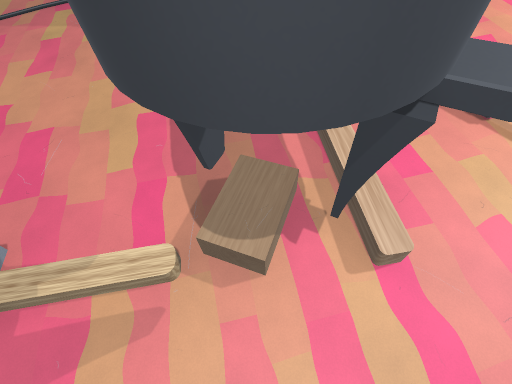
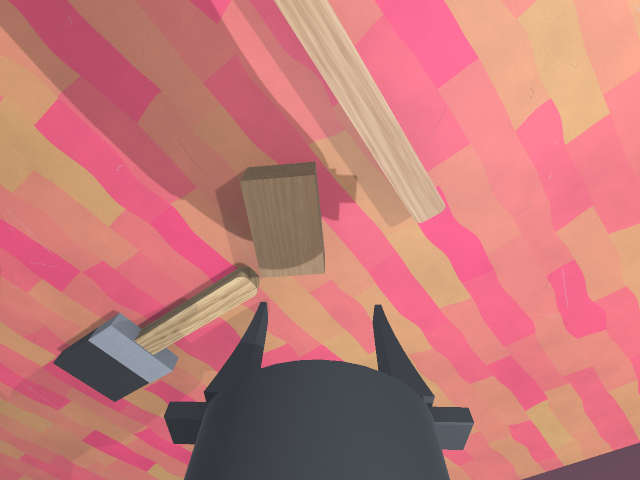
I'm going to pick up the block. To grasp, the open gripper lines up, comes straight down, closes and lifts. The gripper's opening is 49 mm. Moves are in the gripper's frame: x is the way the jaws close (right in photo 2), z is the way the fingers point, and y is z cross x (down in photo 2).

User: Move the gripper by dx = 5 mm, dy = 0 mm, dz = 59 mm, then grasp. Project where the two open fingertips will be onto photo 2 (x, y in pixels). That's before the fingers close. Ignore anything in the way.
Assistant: (289, 244) and (370, 246)

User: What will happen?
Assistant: A finger hits the block on the way in.
